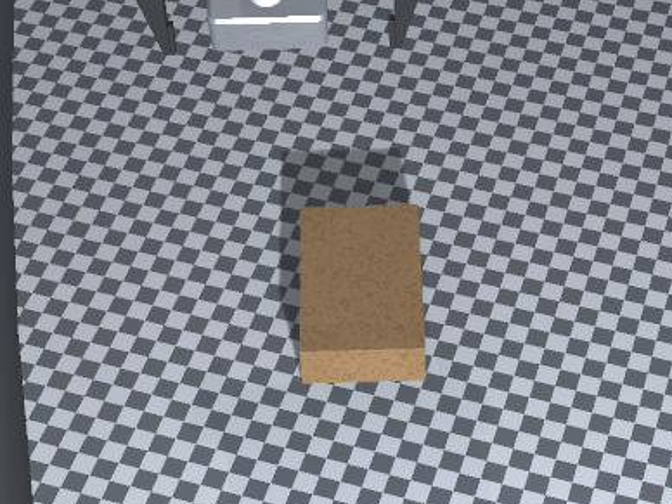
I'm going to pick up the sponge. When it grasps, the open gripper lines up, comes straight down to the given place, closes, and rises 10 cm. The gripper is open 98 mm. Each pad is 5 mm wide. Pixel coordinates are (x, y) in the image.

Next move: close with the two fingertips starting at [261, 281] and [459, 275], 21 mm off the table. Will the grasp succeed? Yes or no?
Yes
